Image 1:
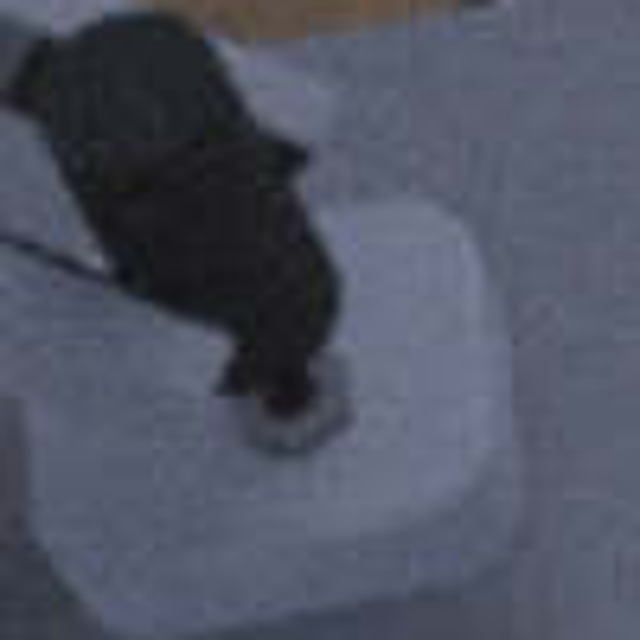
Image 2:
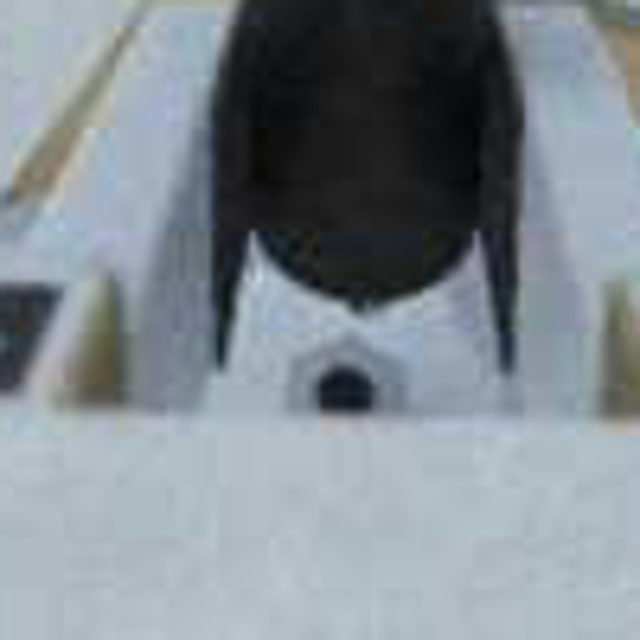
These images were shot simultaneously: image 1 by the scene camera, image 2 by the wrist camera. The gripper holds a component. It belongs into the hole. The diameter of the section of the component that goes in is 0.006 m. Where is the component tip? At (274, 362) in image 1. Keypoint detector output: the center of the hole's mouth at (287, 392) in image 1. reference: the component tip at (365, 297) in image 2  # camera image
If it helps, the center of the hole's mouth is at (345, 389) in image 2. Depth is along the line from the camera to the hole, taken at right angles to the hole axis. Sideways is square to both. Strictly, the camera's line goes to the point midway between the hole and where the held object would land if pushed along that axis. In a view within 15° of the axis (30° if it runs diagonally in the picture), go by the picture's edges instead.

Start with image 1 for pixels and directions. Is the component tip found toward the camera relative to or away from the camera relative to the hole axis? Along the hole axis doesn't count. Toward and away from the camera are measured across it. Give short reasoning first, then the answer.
Image 1: tip at (274, 362), hole at (287, 392)
Image 2: tip at (365, 297), hole at (345, 389)
Let g be the gap along the axis, d the offset away from image 1's camera, and s the offset to the right in image 1
s ≈ 0.3 mm
In image 1 it looks 4.1 mm out along the axis: 0.48 g + 0.88 d = 4.1
In image 2 it looks 10.2 mm out along the axis: 0.55 g - 0.6 d + 0.59 s = 10.2
Solving: g = 14.6 mm, d = -3.3 mm
So: toward
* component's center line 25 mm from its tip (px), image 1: (225, 272)
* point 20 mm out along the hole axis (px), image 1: (250, 325)
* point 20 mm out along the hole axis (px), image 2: (347, 286)
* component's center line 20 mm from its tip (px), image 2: (366, 183)
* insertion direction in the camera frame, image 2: [-0.01, 0.68, 0.73]
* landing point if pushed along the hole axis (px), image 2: (363, 371)
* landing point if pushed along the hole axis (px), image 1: (300, 410)
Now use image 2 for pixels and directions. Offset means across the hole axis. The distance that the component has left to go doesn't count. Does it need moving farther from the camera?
No.
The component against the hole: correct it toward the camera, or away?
toward the camera
